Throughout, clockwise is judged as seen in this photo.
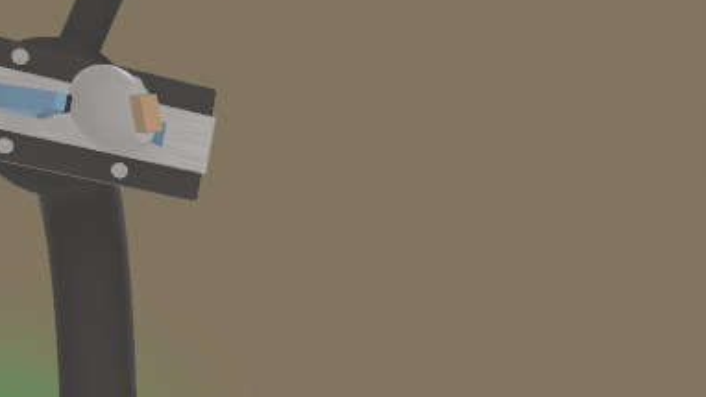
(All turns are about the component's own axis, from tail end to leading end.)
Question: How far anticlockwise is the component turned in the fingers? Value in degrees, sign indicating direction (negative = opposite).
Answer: +21

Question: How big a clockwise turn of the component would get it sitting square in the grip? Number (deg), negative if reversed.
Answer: +21
